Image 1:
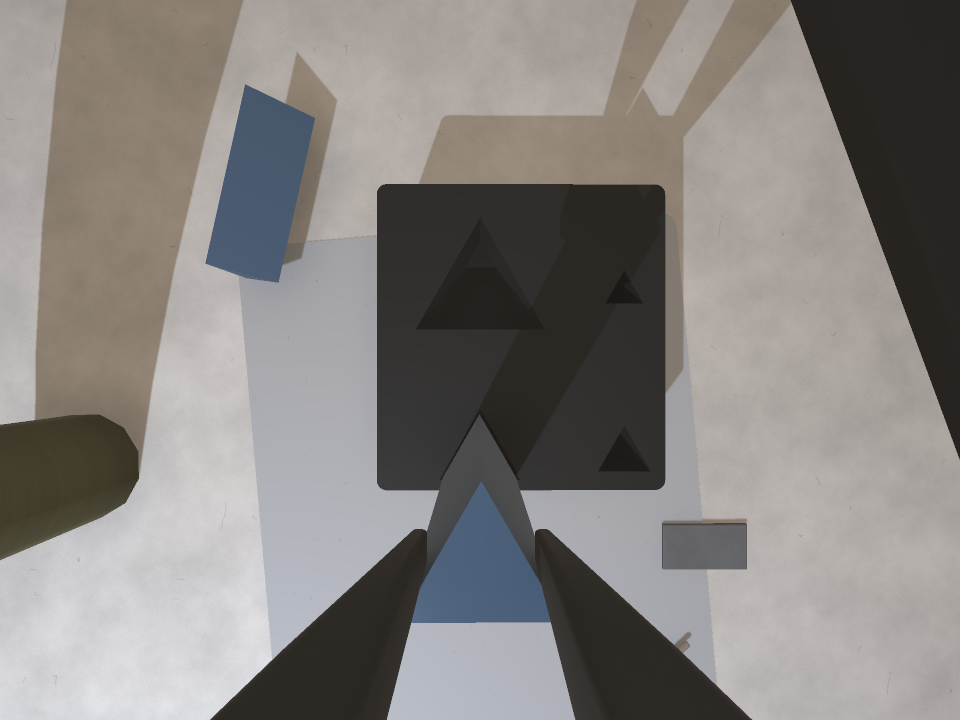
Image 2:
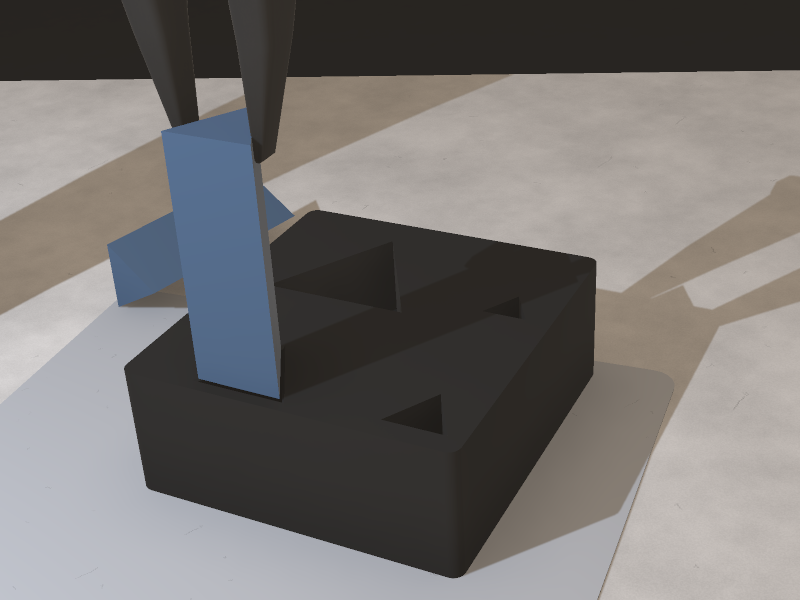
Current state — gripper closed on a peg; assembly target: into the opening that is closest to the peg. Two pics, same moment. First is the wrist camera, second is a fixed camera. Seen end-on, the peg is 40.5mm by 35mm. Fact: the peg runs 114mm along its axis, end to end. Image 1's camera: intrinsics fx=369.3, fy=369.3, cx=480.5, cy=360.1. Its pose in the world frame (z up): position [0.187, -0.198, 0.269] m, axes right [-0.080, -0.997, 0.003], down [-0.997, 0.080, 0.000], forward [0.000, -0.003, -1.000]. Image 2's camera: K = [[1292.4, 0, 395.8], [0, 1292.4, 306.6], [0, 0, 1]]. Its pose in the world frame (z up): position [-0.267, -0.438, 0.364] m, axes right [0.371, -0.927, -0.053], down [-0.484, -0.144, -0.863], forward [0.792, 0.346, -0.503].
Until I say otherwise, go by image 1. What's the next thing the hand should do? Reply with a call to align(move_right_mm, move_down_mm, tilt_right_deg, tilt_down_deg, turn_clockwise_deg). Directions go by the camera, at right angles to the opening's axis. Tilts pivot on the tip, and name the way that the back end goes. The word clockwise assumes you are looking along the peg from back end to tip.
align(0.5, 0.2, 0, 0, 0)
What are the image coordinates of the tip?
x=479, y=456
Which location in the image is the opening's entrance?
x=480, y=456
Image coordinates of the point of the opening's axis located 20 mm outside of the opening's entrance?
x=480, y=466
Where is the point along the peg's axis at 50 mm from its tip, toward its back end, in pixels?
x=479, y=487
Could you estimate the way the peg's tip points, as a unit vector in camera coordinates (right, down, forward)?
[-0.01, 0.00, 1.00]
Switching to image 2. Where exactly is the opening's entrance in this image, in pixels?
x=253, y=375
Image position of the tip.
x=253, y=374
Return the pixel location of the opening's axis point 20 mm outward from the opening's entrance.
x=248, y=335
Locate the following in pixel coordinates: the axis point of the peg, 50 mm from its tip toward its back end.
x=240, y=272
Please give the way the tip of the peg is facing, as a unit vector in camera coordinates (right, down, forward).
[0.05, 0.86, 0.50]
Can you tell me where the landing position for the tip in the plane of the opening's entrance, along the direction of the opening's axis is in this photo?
x=253, y=375
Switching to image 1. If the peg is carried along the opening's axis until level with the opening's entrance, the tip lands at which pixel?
x=479, y=456
